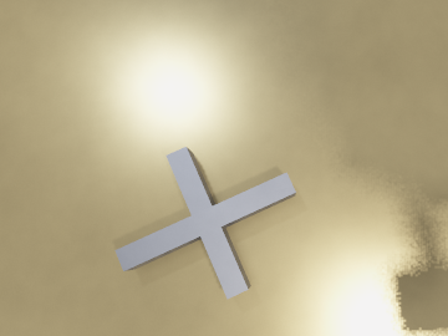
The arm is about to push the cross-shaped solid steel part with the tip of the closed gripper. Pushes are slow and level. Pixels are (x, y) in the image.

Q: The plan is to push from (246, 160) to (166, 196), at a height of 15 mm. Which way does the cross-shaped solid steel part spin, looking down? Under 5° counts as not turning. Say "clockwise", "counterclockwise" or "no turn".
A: counterclockwise
